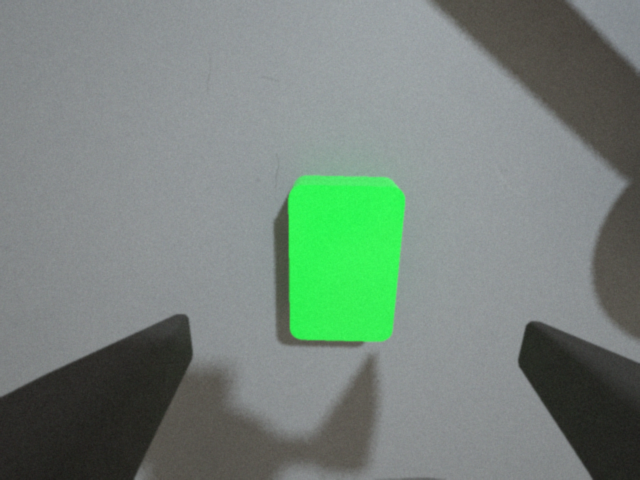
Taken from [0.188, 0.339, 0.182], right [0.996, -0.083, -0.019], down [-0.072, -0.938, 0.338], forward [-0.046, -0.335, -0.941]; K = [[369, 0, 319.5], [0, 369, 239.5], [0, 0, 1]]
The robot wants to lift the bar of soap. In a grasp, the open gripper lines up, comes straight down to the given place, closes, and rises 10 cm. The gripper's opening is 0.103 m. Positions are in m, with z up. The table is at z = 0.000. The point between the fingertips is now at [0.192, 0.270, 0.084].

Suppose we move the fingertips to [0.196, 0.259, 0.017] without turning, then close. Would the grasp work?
Yes

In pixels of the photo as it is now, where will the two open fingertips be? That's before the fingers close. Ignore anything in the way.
[250, 275] and [459, 279]

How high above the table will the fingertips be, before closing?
0.017 m
